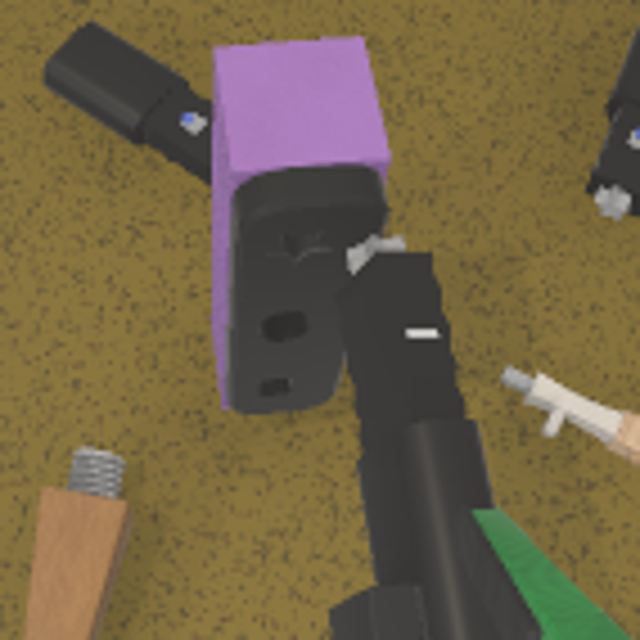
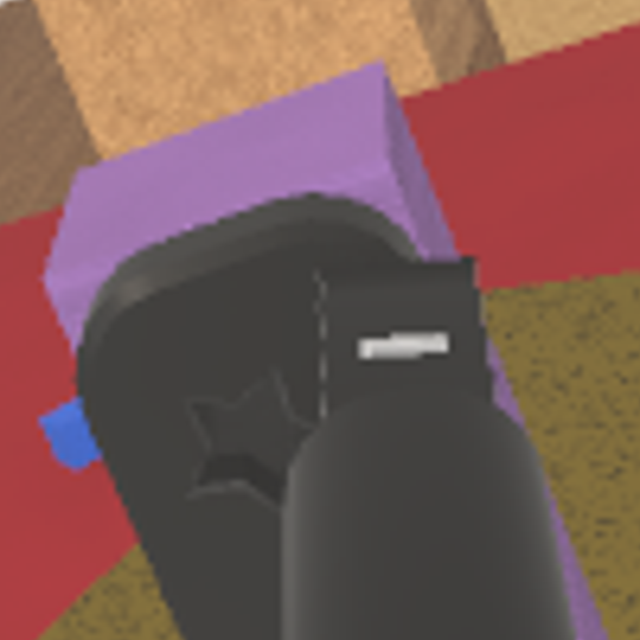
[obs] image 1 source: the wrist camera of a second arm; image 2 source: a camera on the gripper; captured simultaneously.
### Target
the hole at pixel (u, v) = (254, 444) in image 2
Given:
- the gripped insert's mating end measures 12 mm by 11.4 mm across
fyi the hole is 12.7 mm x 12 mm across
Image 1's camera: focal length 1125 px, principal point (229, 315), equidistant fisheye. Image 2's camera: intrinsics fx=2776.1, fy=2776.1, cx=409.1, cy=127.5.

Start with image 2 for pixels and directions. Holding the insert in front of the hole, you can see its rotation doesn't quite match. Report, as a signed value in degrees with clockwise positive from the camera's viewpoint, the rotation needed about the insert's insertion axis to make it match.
-17 degrees

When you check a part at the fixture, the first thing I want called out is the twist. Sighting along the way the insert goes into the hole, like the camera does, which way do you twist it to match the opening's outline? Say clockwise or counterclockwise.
counterclockwise

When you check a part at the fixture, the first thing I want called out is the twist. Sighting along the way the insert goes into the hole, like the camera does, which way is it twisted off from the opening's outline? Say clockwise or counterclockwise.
clockwise

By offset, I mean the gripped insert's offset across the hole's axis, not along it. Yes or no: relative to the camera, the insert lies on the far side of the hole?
No

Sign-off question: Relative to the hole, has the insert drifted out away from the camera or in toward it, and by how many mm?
In toward the camera, 10 mm

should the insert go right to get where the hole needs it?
no

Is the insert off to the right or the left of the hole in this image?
The right
